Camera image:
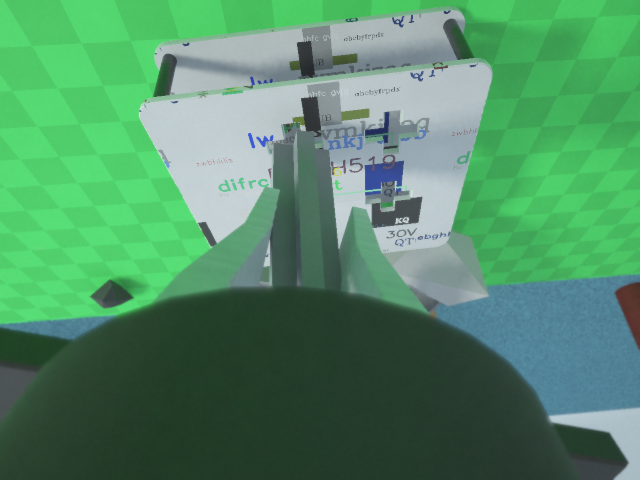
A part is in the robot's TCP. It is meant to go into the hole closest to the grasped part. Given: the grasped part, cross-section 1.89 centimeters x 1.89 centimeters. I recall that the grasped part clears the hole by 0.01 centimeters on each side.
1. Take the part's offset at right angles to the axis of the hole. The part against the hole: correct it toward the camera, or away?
away
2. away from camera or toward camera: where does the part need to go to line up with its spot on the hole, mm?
away from camera, 2.6 mm
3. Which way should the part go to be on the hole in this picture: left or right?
left
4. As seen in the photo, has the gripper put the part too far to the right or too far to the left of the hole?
It has put it too far to the right.
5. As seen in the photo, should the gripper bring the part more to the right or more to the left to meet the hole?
It should bring it more to the left.
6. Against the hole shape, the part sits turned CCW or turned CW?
CW
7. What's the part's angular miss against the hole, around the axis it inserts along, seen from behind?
17.6 degrees clockwise
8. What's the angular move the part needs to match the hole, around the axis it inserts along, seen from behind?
17.6 degrees counterclockwise
